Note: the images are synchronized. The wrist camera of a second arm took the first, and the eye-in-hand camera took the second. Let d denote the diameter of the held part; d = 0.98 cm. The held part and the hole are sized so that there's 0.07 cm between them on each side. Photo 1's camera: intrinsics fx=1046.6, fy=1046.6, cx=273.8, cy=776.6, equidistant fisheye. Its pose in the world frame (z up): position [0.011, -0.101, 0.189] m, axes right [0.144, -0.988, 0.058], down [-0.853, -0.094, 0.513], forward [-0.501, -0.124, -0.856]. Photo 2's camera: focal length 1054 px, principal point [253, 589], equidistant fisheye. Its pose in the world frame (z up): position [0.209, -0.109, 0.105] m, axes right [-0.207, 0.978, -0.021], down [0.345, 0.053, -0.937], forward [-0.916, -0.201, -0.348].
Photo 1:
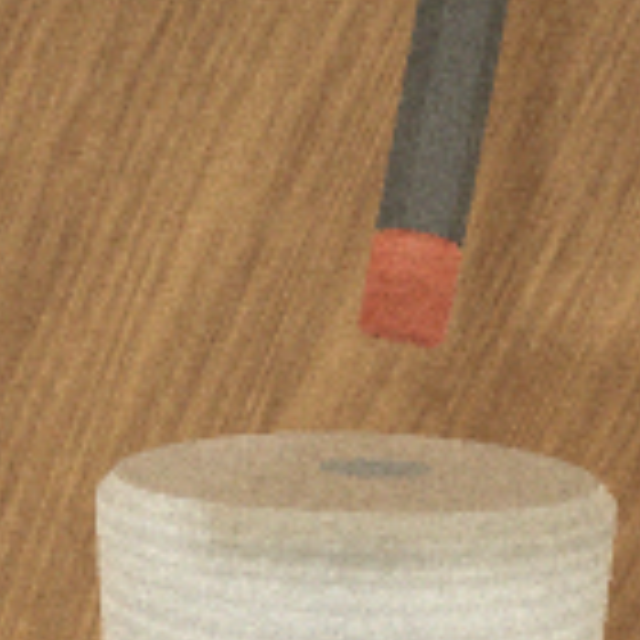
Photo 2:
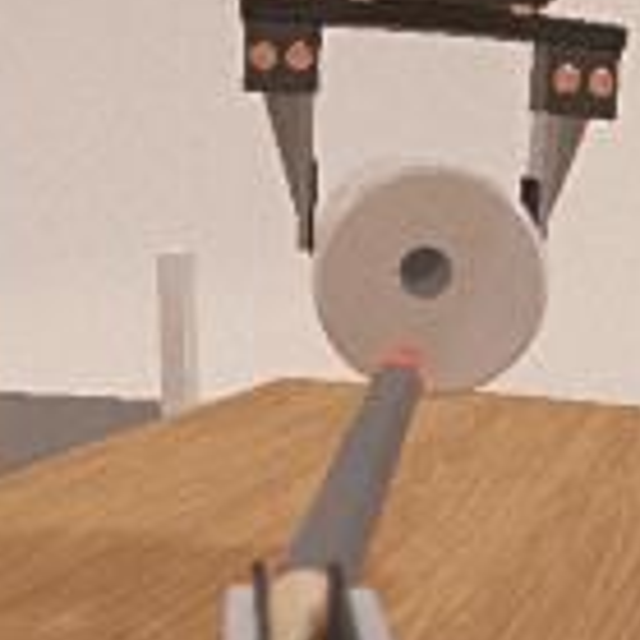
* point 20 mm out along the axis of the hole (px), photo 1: [379, 257]
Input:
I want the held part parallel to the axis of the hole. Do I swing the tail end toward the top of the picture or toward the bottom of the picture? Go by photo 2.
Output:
up
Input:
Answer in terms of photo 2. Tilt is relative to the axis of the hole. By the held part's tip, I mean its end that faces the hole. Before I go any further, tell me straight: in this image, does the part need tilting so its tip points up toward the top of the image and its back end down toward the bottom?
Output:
No
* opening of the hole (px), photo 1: [375, 467]
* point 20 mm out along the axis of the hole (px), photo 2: [435, 287]
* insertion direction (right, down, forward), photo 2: [0.07, -0.42, 0.91]
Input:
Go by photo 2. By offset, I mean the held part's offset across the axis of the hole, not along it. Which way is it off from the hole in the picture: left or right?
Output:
Left
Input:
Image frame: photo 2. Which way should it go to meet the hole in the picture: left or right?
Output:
Right
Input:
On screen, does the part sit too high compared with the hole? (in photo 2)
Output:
No
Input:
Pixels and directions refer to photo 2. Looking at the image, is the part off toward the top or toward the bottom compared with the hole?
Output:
It's off toward the bottom of the image.
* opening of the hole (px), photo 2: [425, 272]
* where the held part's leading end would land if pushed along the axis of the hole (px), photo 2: [400, 356]
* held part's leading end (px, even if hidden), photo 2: [403, 368]
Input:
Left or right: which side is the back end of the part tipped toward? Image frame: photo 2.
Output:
Left
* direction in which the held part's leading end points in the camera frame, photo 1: [-0.17, 0.90, 0.40]
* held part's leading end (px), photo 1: [399, 341]
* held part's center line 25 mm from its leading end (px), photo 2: [389, 404]
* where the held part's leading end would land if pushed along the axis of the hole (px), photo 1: [396, 441]
